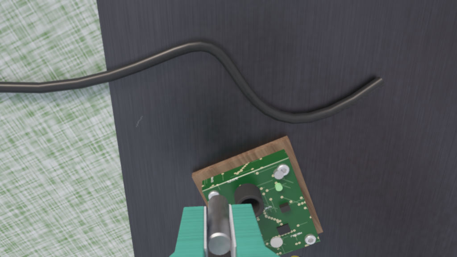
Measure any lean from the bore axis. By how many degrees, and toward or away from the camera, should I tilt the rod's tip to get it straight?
6 degrees, toward the camera.

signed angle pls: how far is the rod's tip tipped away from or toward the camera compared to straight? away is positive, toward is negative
+6°

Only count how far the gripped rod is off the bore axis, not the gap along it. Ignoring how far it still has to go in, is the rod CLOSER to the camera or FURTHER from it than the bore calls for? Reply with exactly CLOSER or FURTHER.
CLOSER

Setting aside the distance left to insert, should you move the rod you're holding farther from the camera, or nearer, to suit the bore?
Farther

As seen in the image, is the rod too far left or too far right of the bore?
Too far left
